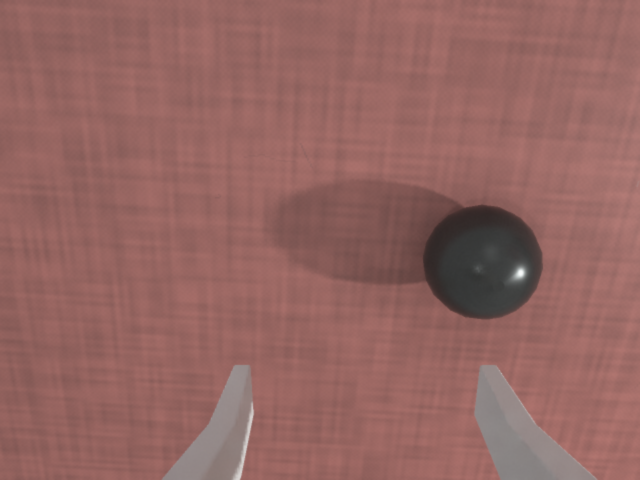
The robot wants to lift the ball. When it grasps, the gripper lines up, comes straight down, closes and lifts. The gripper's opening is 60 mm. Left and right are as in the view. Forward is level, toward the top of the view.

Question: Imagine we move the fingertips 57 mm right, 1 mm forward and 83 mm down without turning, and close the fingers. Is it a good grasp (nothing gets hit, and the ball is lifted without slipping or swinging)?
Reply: Yes

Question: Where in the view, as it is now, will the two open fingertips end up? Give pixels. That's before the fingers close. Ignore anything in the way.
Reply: [416, 266] and [562, 266]

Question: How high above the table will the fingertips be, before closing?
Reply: 30 mm
